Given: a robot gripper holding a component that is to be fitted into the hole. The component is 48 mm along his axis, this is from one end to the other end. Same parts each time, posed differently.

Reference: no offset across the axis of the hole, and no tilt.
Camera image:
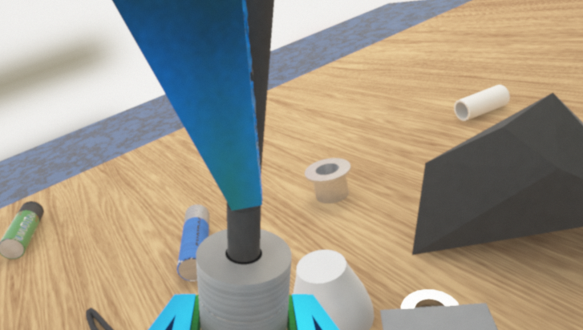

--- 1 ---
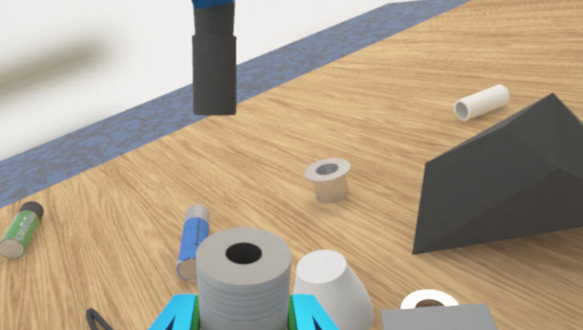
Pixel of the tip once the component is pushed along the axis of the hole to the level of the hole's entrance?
[220, 273]

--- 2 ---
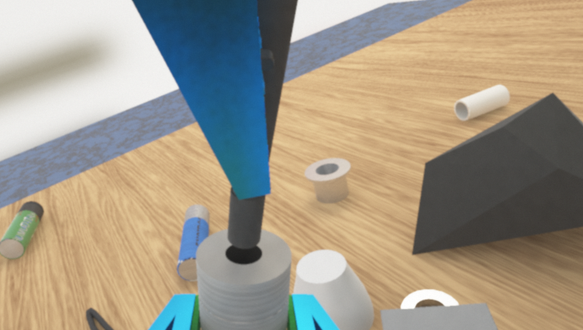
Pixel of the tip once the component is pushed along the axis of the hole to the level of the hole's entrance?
[243, 252]

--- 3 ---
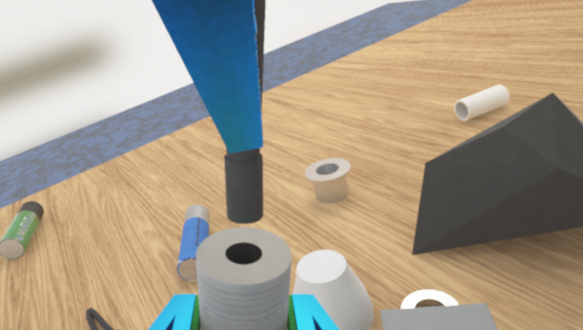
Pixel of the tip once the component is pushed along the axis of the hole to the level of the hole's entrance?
[245, 266]

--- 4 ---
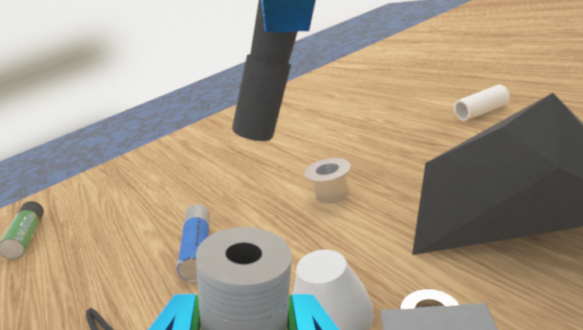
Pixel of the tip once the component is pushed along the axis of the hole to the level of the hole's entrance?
[250, 275]
